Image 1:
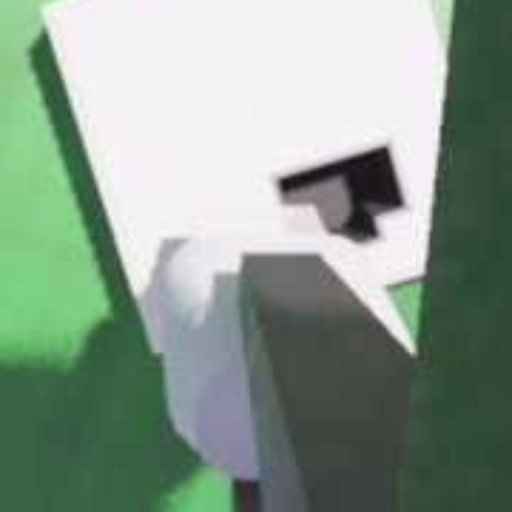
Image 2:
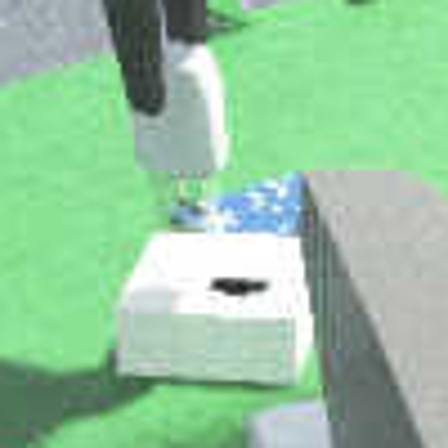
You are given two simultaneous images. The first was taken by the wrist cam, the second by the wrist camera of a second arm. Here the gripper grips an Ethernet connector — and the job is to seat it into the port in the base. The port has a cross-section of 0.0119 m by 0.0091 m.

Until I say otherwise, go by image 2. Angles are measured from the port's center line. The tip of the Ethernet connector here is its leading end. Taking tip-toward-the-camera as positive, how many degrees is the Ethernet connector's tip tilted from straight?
-11 degrees
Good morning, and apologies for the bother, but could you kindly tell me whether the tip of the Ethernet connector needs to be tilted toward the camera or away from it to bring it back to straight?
Toward
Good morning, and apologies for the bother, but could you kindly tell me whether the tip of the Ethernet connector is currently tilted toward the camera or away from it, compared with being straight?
Away
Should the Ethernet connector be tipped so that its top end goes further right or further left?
right
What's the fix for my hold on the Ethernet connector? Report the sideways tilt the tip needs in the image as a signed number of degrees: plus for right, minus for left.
-2°
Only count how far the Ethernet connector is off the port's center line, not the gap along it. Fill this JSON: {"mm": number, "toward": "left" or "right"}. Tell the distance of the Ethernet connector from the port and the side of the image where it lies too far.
{"mm": 9.9, "toward": "left"}
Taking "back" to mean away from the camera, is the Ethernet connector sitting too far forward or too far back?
too far back
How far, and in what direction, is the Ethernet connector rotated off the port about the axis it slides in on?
18 degrees clockwise
